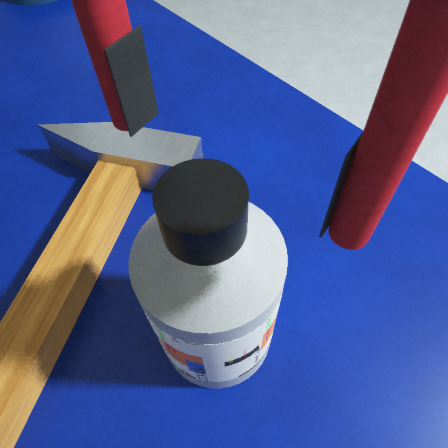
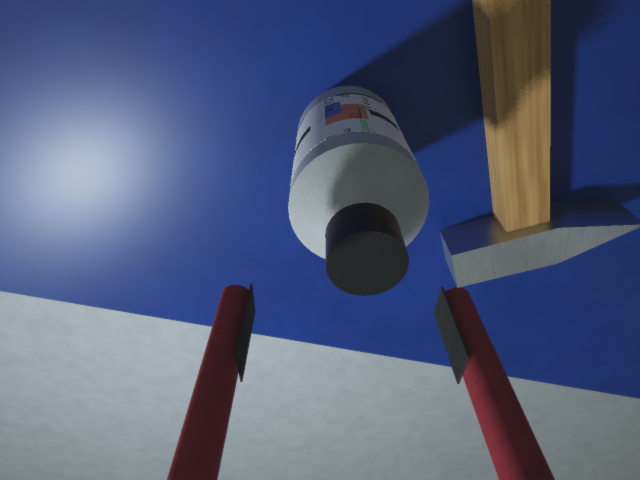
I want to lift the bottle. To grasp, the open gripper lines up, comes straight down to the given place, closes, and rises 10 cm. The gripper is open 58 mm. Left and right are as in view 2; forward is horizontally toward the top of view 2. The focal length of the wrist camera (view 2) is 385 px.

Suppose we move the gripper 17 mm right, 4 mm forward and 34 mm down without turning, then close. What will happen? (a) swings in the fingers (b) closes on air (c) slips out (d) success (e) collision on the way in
d
